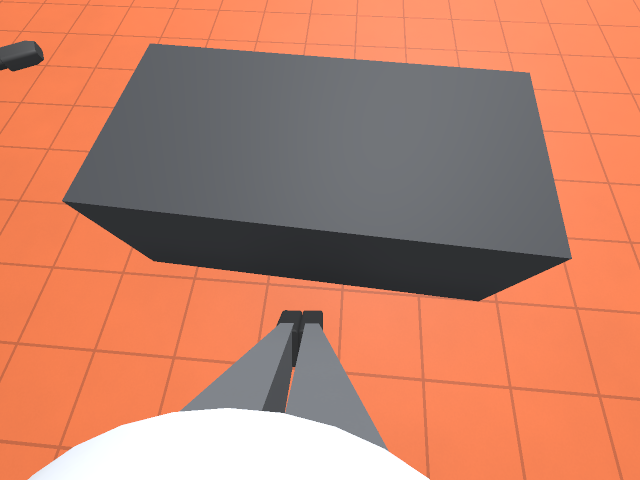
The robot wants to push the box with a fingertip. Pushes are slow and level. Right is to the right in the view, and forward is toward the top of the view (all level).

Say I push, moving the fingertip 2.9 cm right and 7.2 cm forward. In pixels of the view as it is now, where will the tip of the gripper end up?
(355, 198)

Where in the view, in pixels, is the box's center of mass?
(320, 177)

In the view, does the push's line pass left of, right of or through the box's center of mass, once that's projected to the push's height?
Right of it

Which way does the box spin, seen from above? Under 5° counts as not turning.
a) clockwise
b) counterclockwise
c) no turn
b
